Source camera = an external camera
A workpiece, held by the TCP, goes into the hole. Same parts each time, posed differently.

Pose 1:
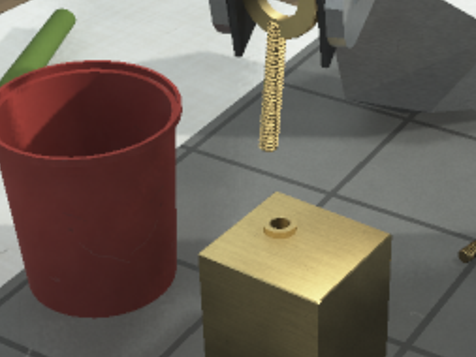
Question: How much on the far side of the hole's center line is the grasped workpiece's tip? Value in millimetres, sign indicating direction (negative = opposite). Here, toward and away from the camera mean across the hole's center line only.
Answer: -8.2
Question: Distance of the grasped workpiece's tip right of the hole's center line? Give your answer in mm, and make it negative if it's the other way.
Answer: -2.1
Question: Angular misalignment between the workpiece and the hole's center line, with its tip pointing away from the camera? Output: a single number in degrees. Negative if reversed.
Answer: 3
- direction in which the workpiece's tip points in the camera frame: [-0.07, 0.77, 0.63]

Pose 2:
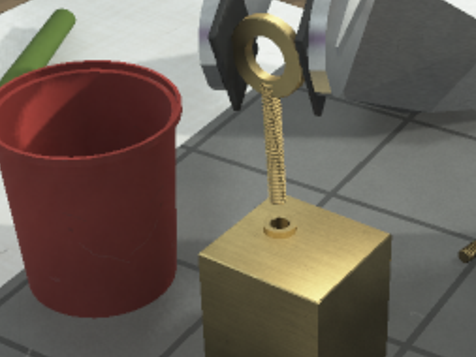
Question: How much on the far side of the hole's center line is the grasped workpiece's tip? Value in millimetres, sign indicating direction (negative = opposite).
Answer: -1.3
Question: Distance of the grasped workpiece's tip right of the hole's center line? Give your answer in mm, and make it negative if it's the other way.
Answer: -0.4
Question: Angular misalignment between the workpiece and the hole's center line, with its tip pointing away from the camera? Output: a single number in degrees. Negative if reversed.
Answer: -1
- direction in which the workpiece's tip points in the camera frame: [0.06, 0.81, 0.59]

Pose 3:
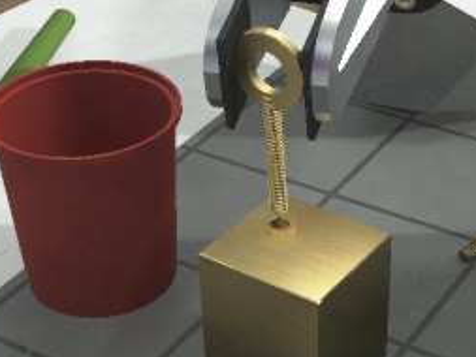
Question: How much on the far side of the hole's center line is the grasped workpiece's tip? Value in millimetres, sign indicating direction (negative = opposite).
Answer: -2.4
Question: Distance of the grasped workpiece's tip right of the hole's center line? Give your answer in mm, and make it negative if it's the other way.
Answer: -0.1
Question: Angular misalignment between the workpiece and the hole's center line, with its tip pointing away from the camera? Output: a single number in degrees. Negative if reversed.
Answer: 1
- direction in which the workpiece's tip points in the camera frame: [0.06, 0.79, 0.61]

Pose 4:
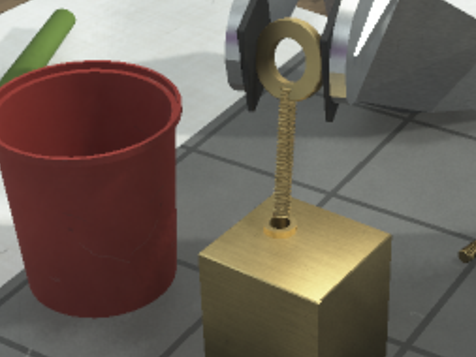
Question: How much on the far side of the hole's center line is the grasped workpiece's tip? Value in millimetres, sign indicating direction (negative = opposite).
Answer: 1.0
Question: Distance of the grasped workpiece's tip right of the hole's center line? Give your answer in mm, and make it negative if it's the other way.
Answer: 0.4
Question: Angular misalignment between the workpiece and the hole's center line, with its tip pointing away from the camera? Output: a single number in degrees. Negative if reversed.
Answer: -17
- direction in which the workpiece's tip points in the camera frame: [-0.05, 0.94, 0.34]

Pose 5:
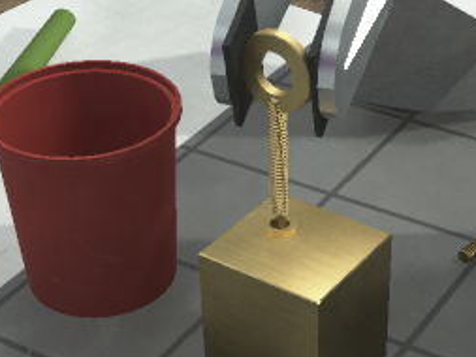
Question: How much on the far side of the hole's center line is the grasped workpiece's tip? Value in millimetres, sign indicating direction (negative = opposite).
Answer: 0.0
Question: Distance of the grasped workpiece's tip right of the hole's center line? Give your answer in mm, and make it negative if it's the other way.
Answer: 0.0
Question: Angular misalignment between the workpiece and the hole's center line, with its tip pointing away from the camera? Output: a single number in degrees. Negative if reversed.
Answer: 0
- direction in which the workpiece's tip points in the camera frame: [0.02, 0.80, 0.60]

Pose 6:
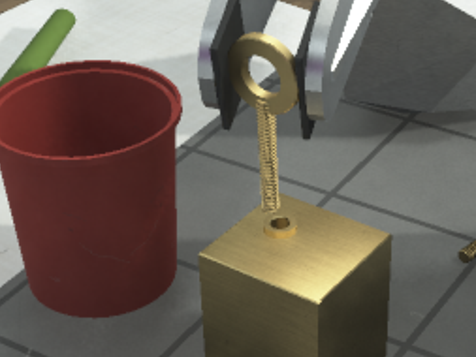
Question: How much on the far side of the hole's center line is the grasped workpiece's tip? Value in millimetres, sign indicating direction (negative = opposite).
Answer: 1.9
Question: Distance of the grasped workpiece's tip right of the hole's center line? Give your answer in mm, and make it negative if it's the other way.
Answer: -2.0
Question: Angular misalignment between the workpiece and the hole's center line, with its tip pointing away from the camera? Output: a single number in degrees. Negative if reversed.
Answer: 4
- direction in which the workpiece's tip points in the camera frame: [0.04, 0.76, 0.65]

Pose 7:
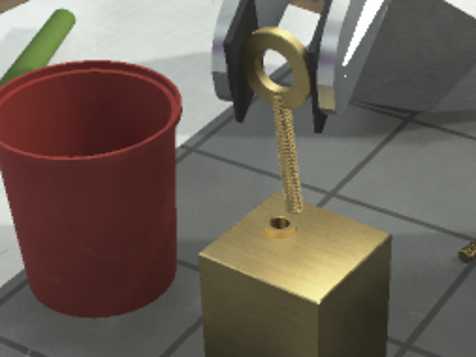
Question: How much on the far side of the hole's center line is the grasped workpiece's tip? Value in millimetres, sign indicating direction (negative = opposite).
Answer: 2.9
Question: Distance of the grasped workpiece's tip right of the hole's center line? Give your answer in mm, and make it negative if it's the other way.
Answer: 3.3
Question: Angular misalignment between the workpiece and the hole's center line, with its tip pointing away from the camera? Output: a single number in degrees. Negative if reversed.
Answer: -2
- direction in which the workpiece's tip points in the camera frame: [0.11, 0.81, 0.57]
